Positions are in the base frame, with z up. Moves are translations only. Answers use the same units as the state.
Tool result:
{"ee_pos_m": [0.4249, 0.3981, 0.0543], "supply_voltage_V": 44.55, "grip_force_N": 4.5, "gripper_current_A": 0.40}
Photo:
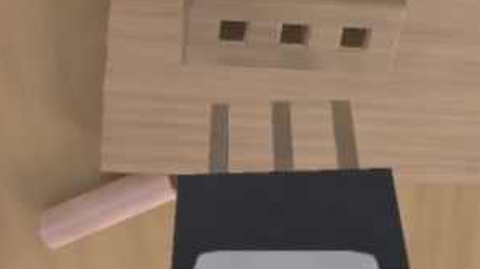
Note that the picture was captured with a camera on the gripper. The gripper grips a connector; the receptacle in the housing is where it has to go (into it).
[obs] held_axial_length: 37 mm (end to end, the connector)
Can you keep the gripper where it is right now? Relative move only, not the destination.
[0.0000, 0.0000, 0.0000]
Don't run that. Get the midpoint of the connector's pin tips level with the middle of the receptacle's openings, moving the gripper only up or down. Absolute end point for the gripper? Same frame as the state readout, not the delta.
[0.4249, 0.3981, 0.0523]
